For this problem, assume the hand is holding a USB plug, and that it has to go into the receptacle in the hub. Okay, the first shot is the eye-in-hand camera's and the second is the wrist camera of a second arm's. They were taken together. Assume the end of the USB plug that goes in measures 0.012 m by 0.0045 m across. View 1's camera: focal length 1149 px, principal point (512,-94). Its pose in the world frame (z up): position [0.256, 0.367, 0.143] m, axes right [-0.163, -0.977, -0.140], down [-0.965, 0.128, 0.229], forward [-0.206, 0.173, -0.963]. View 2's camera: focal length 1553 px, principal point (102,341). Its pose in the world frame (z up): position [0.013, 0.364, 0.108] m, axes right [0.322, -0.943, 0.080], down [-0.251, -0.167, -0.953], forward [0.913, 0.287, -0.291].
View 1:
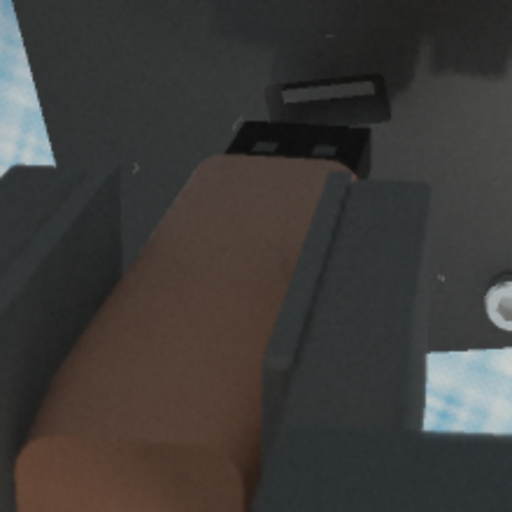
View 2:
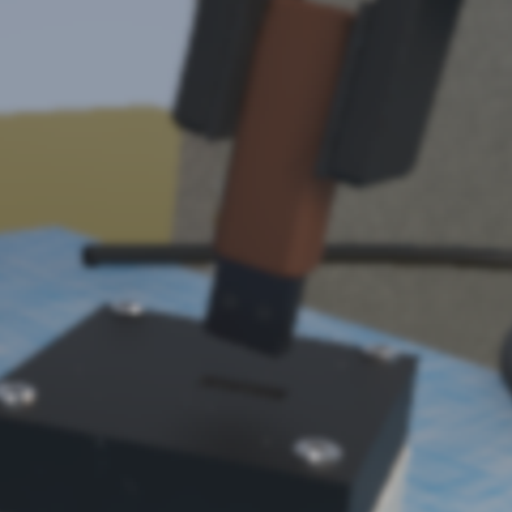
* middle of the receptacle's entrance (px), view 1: (327,103)
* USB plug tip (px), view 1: (308,145)
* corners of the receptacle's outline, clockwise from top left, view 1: (261,85), (383,72), (392,121), (272,133)
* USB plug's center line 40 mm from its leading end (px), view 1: (168,426)
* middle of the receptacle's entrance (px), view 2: (242,387)
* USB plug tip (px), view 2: (245,342)
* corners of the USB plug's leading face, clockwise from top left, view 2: (200,332), (214,326), (290,352), (277,359)
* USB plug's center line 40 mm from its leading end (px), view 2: (308,56)
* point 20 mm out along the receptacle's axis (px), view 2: (257,249)
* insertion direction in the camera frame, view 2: [-0.08, 0.95, 0.29]
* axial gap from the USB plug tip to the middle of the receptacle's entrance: 7.0 mm
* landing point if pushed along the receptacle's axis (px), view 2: (240,390)
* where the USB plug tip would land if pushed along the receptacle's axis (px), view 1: (329,115)
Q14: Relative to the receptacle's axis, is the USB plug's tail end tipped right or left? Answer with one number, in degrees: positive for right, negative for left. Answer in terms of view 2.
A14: +6
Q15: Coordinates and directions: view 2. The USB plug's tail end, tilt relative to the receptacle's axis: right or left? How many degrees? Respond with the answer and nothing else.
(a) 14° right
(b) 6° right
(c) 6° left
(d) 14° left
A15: b
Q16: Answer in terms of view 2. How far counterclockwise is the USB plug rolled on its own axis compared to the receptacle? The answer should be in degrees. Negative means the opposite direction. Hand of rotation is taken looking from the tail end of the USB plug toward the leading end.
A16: -12
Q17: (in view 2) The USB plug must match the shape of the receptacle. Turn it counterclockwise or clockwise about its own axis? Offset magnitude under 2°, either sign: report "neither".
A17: counterclockwise
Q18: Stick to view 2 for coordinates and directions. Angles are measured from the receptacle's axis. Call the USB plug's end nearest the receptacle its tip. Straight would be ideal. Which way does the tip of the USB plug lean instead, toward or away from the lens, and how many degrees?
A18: Away from the lens, 2°
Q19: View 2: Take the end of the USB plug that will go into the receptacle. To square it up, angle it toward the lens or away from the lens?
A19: Toward the lens
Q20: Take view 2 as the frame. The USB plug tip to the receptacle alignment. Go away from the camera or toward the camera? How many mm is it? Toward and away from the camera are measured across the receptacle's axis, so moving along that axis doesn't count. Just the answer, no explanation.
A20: away, 1.2 mm
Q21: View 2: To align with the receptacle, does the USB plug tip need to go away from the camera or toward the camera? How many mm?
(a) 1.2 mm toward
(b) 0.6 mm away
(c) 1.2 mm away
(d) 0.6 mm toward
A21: c
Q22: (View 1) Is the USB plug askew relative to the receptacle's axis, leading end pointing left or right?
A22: left
